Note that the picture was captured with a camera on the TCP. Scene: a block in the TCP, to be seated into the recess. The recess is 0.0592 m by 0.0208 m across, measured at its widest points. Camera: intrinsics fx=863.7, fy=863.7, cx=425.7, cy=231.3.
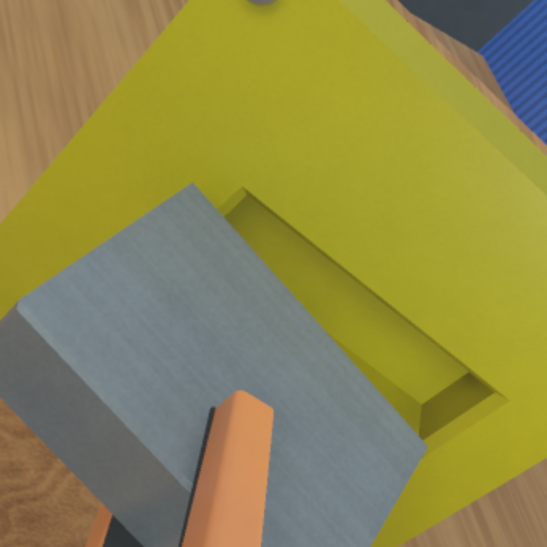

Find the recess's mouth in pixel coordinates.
(338, 338)
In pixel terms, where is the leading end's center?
(282, 338)
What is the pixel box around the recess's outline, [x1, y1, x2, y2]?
[170, 201, 494, 451]
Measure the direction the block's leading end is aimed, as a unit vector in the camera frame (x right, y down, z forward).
[0.38, -0.45, 0.81]
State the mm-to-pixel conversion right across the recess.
5.6
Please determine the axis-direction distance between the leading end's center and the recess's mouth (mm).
9.1
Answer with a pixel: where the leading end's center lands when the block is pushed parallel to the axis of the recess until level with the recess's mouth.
(293, 304)
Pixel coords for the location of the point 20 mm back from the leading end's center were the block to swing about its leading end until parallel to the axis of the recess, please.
(254, 427)
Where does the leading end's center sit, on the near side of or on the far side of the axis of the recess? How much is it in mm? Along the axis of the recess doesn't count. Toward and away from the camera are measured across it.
4.9 mm to the near side
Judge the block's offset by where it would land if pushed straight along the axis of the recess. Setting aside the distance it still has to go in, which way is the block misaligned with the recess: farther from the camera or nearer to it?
Nearer
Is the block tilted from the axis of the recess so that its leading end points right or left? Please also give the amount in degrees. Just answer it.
19 degrees right
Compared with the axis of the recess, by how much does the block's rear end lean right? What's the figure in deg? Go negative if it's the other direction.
-19
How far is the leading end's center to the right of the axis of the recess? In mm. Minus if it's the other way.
-9.2
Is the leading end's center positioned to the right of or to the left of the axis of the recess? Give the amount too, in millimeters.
9.2 mm left
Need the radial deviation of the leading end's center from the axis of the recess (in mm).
10.5
